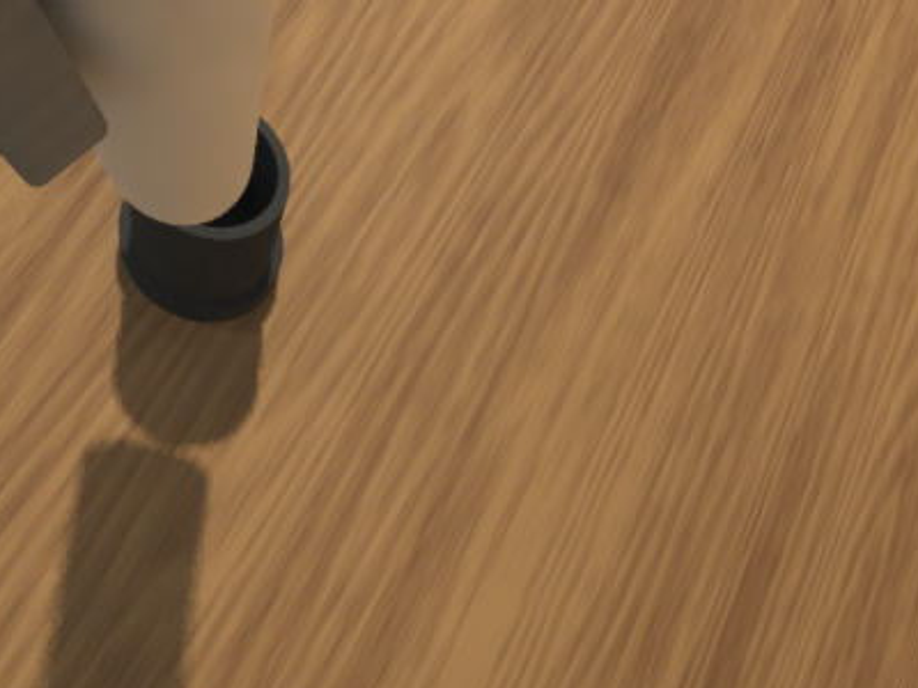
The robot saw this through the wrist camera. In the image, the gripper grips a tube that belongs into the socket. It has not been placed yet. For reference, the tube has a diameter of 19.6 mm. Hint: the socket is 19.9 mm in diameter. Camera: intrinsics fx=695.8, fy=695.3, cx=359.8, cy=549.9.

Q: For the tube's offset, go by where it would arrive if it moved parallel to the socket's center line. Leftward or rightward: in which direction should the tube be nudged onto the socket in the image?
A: Rightward
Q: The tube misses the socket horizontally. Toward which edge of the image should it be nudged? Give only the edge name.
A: right
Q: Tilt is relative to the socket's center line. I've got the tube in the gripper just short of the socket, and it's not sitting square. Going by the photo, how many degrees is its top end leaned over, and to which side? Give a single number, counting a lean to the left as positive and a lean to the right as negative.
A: 3°
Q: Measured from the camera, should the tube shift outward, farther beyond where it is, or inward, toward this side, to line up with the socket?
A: Outward
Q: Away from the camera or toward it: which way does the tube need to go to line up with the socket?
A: away
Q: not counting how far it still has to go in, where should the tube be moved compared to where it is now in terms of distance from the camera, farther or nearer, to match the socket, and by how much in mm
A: farther, 5 mm
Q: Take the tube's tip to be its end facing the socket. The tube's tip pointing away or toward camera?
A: away
